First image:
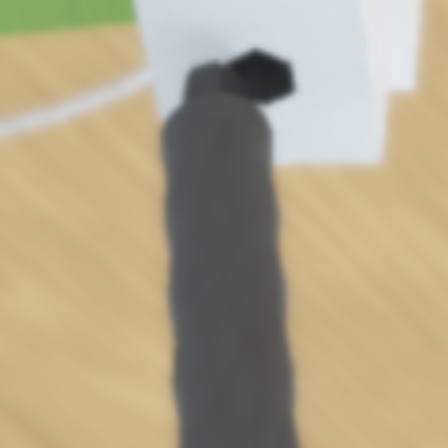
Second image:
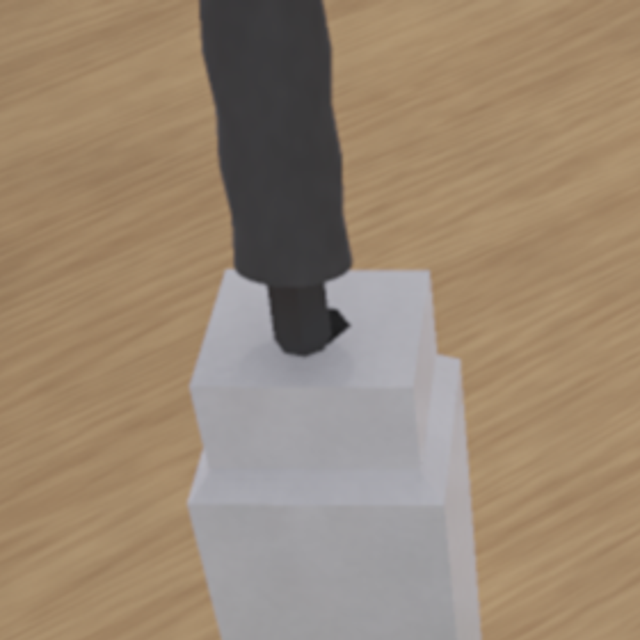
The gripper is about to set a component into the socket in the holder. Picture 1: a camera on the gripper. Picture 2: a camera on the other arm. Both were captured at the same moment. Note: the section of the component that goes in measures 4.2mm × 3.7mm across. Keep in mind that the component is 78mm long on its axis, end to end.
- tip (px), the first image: (211, 78)
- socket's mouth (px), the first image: (260, 77)
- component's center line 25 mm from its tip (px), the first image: (233, 376)
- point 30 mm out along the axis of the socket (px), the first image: (210, 447)
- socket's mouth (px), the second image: (315, 325)
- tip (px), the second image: (304, 347)
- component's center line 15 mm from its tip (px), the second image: (275, 115)
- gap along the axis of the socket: 0.4 mm
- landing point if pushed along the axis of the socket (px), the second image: (304, 351)
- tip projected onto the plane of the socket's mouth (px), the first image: (212, 74)

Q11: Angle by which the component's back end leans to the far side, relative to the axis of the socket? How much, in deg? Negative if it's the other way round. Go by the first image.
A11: -2.1

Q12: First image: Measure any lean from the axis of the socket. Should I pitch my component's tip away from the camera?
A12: No.

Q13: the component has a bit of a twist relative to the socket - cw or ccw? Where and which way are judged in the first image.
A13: cw

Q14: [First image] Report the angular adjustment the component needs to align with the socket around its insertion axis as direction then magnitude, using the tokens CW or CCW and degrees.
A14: CCW 18.7

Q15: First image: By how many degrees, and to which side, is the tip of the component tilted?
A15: 8.4° to the left

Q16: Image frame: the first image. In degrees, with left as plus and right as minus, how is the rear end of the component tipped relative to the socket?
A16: -8.4°
